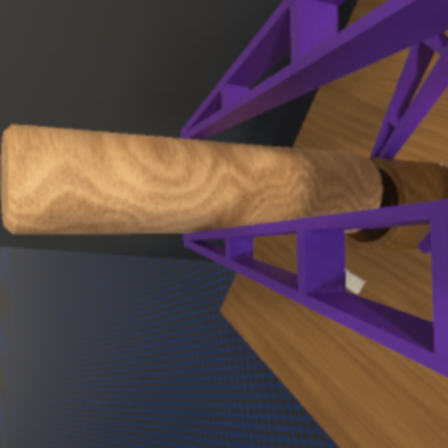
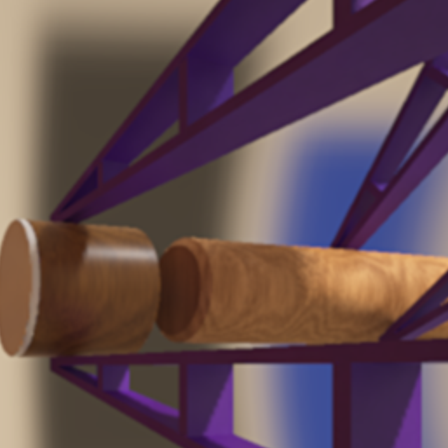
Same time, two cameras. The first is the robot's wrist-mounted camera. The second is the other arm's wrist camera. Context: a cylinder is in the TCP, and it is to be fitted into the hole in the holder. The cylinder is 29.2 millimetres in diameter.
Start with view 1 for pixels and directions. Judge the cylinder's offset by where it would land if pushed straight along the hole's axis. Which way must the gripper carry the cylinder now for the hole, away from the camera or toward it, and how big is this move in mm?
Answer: Away from the camera, 4.3 mm.
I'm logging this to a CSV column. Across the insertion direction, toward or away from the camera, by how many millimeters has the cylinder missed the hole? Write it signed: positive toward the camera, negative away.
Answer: 4.3
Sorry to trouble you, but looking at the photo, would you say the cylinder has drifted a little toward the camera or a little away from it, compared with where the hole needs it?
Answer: toward
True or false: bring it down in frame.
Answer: True
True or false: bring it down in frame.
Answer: True
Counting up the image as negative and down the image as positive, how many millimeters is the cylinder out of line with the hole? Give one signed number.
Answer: -4.0 mm
